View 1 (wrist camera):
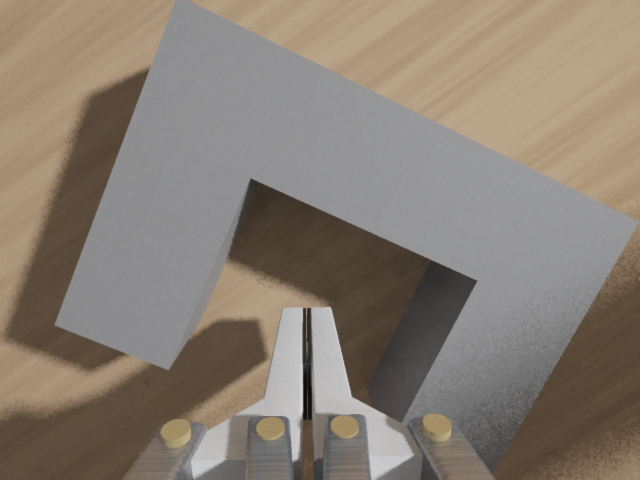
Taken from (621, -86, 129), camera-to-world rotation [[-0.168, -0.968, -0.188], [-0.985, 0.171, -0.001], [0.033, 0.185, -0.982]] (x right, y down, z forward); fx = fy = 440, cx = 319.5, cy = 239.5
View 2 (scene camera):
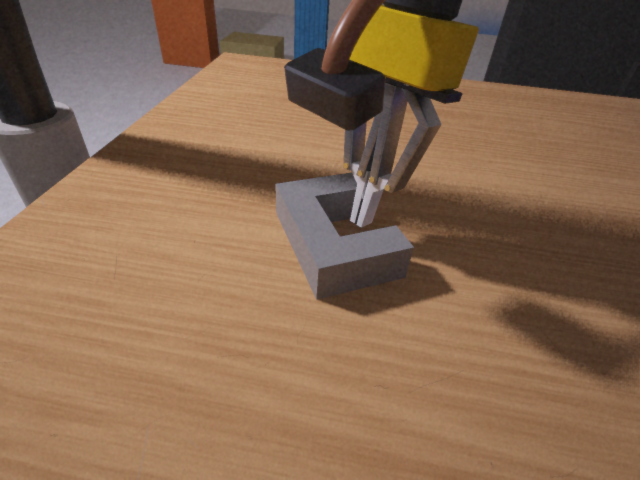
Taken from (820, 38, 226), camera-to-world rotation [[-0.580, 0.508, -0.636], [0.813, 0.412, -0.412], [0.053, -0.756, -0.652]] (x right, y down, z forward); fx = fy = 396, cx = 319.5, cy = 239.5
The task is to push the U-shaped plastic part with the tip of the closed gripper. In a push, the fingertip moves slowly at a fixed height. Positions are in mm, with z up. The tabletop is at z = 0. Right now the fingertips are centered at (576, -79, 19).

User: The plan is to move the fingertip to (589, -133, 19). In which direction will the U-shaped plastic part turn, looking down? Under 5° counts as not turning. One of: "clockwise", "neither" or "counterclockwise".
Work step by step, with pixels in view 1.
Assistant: The push goes from (306, 332) to (502, 252).
In view 1, it goes mostly right.
The center of mass is at (351, 234).
The push's line passes below the center of mass.
Pushing right, below the center of mass, turns it counterclockwise.
Answer: counterclockwise
